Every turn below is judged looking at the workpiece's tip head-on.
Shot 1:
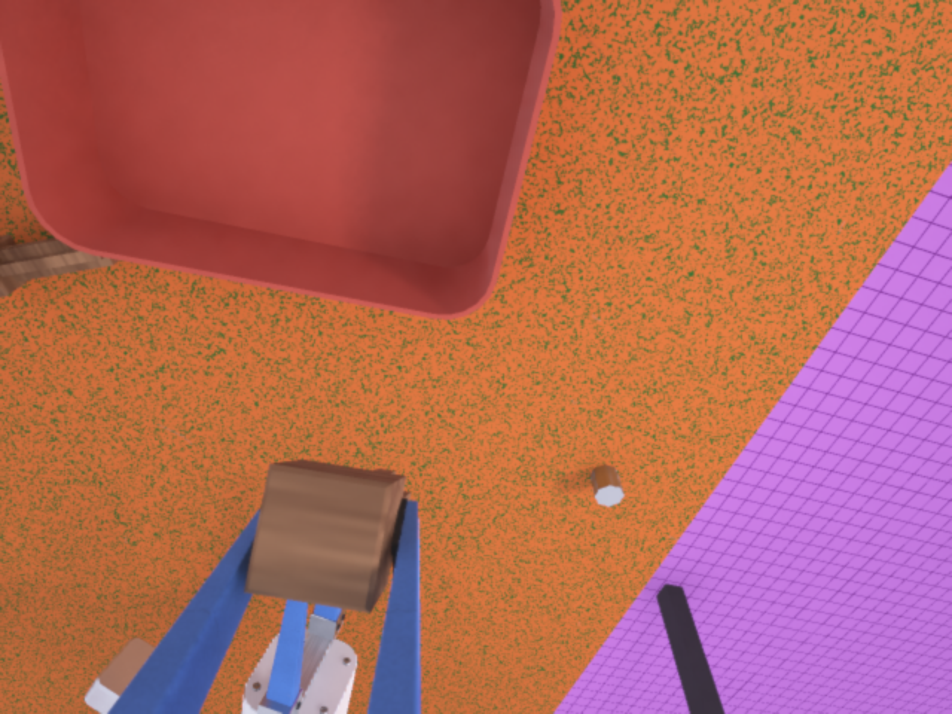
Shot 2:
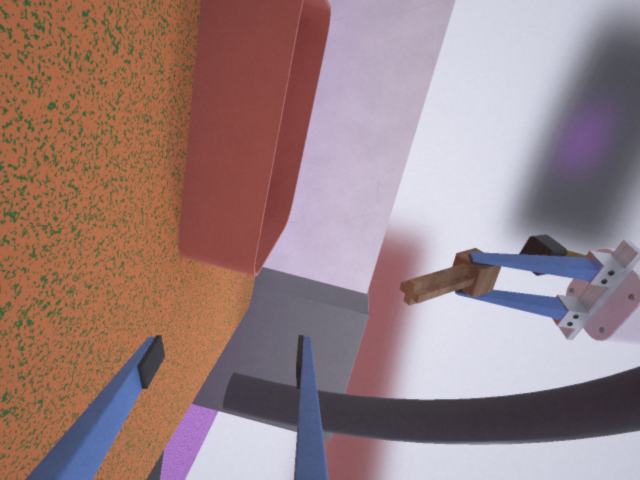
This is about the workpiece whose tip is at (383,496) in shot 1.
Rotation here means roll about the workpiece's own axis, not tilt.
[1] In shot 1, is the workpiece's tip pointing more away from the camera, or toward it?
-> away
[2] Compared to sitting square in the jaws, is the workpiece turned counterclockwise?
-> yes
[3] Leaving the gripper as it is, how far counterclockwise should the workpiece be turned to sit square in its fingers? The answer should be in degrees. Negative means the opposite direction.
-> -9
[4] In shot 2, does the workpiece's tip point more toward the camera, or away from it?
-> toward
